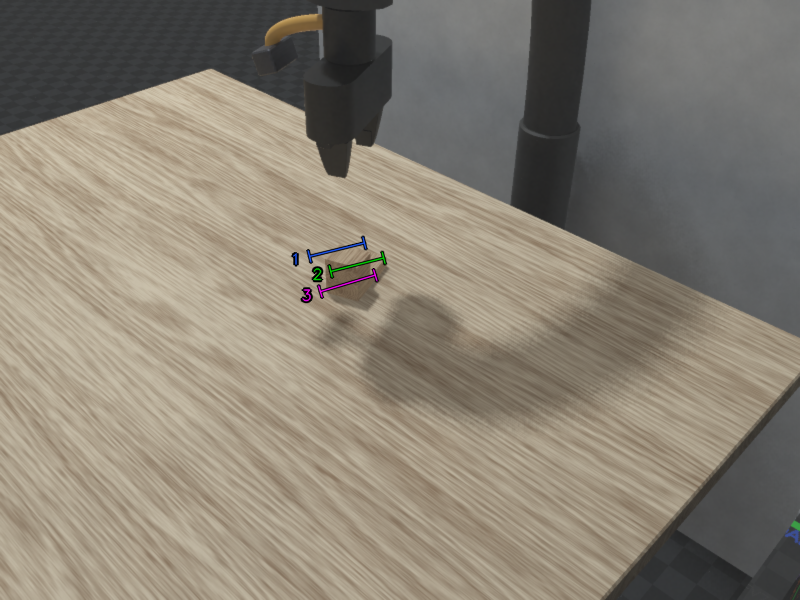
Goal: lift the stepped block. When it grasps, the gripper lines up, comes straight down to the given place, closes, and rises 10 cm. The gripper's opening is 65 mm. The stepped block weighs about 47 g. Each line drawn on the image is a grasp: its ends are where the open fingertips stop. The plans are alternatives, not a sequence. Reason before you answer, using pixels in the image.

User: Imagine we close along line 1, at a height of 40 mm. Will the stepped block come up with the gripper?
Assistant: Open fingertips: (309, 256) and (364, 242)
Way in: clear.
The fingers overlap it by 5 mm from their tips.
They only catch its edge, so the first finger pushes it aside.
Answer: No.

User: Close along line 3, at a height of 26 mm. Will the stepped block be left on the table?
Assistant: Open fingertips: (320, 291) and (375, 275)
Way in: clear.
The fingers overlap it by 18 mm from their tips.
They meet a corner or a slope.
That's too steep for friction to hold.
Answer: Yes.
